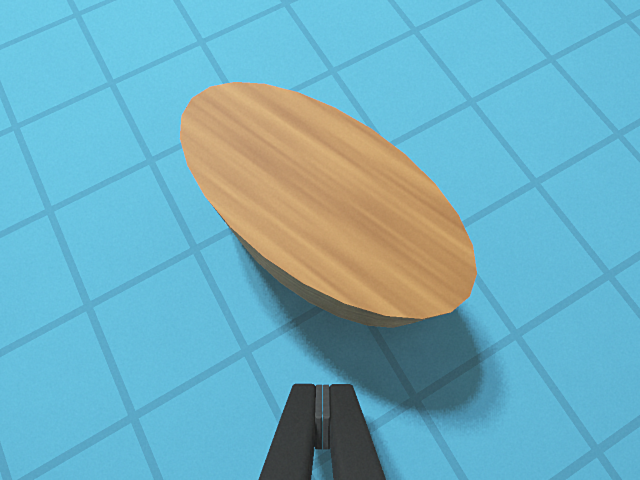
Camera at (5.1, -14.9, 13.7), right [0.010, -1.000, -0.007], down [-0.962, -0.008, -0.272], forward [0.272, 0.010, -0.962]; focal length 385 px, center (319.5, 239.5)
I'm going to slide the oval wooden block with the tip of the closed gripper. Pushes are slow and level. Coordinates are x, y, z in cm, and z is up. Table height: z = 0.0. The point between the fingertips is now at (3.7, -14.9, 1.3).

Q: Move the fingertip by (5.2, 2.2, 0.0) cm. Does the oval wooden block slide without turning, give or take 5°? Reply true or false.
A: false
